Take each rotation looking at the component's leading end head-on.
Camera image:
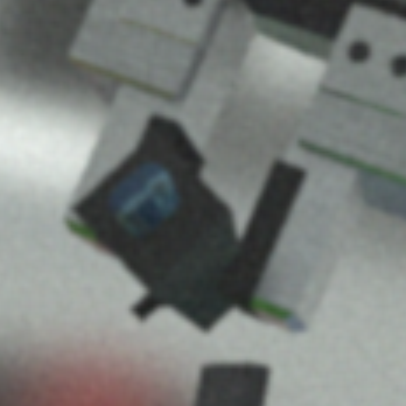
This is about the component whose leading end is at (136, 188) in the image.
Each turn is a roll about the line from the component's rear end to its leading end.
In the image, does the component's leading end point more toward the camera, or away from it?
toward
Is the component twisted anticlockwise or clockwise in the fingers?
clockwise
